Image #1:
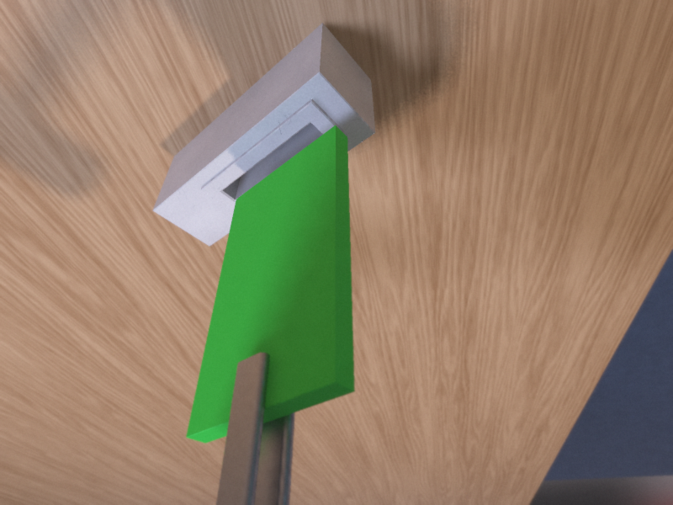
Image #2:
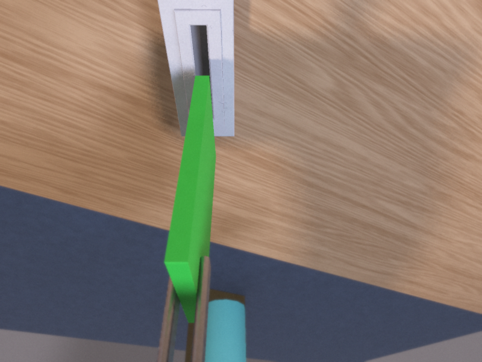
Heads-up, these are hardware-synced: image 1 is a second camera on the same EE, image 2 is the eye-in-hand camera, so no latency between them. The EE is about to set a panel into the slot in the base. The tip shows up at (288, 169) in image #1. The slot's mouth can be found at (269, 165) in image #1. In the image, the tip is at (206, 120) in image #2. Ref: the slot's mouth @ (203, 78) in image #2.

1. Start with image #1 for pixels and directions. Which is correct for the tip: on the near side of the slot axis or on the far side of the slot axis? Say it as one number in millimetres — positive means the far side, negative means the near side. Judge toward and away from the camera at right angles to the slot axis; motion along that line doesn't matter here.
-12.2
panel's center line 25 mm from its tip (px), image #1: (282, 219)
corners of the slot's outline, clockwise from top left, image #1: (222, 191), (310, 123), (323, 136), (234, 200)
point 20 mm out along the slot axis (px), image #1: (264, 199)
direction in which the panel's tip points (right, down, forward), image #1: [0.00, -0.76, 0.65]
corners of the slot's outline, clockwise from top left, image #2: (190, 26), (206, 26), (213, 119), (200, 119)
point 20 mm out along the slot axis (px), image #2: (200, 102)
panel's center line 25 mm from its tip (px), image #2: (203, 156)
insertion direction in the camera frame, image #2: [-0.01, -0.76, 0.65]
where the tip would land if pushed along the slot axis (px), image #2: (208, 101)
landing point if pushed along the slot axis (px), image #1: (291, 143)
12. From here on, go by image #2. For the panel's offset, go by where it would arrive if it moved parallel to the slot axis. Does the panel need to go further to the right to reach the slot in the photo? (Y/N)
N
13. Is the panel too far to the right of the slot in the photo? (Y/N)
Y
